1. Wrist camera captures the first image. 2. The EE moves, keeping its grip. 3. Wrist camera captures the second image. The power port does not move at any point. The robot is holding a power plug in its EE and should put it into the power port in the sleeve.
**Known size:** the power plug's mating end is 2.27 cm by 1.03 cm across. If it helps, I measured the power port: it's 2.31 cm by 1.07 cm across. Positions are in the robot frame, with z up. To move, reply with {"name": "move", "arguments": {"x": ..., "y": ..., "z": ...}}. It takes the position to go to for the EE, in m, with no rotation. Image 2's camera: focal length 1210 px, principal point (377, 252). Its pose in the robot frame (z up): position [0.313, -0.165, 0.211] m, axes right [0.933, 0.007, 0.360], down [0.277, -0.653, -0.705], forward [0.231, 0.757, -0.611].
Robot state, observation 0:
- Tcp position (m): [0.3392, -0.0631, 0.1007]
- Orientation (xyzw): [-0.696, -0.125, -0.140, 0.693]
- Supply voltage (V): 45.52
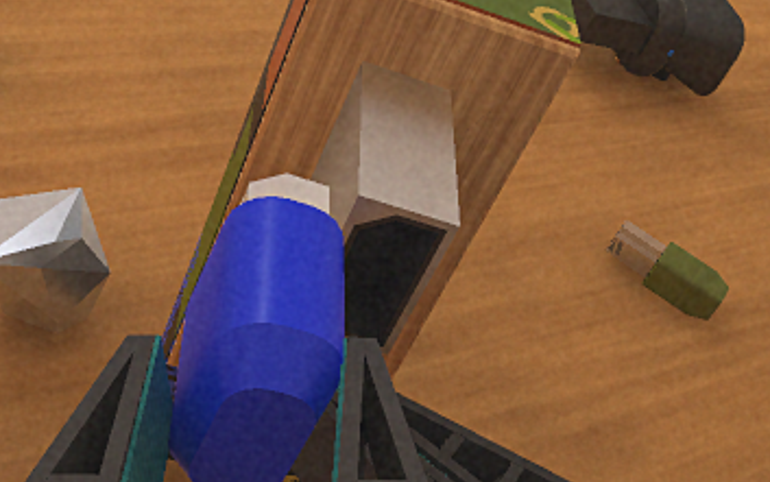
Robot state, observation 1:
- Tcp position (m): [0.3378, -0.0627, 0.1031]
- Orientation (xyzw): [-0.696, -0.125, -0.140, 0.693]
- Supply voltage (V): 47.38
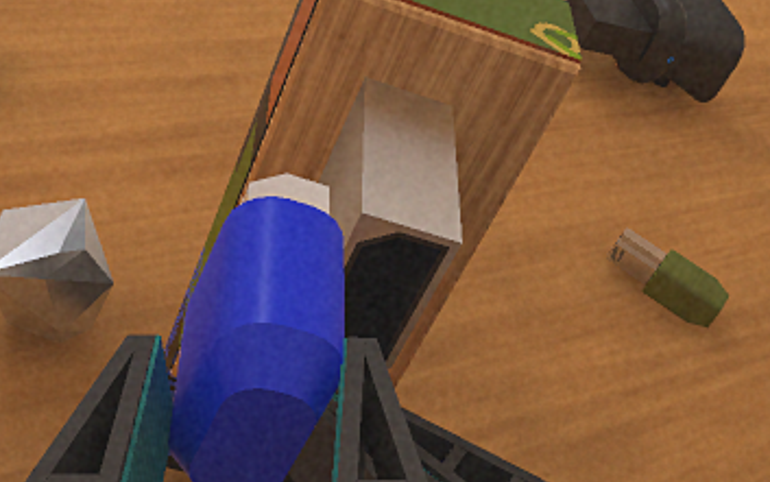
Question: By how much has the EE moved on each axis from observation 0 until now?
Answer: [-0.0014, 0.0004, 0.0024]
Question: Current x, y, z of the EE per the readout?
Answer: [0.3378, -0.0627, 0.1031]
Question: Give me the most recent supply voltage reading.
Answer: 47.38 V
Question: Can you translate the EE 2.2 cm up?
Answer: {"name": "move", "arguments": {"x": 0.3378, "y": -0.0627, "z": 0.1251}}
